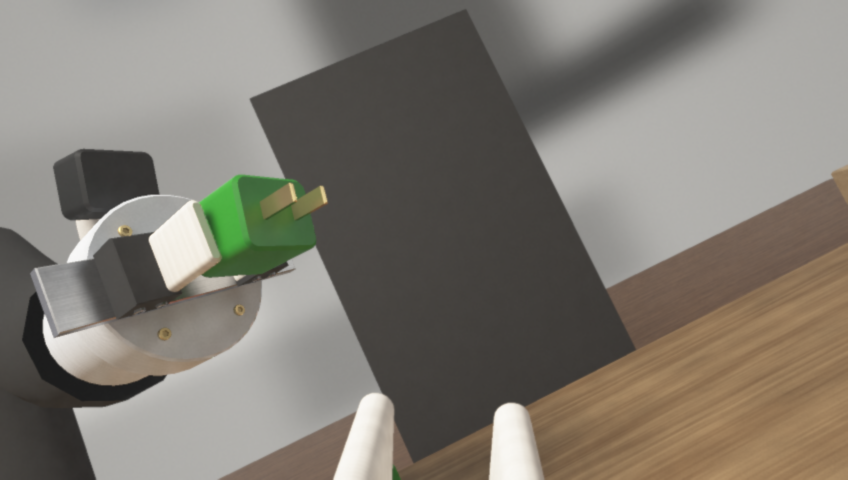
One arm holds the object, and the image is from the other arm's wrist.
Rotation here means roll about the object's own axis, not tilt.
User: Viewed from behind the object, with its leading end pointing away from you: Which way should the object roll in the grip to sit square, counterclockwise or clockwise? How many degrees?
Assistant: Clockwise, 9 degrees
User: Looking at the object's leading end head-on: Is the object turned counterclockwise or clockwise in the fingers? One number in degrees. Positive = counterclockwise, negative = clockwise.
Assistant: -9
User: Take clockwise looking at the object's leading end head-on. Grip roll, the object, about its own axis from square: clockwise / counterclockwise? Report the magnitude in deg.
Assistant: Clockwise, 9 degrees
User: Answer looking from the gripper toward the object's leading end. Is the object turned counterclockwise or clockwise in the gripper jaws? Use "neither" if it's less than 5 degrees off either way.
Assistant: Counterclockwise
